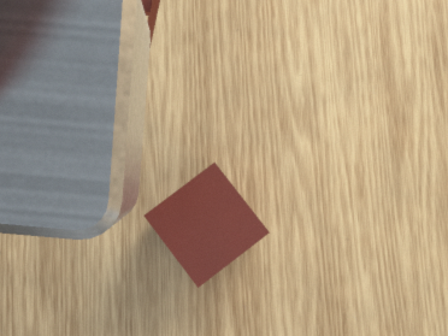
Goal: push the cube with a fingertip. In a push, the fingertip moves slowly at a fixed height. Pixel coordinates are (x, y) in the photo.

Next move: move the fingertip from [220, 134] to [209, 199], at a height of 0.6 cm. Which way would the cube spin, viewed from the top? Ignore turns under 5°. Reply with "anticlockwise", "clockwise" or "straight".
straight
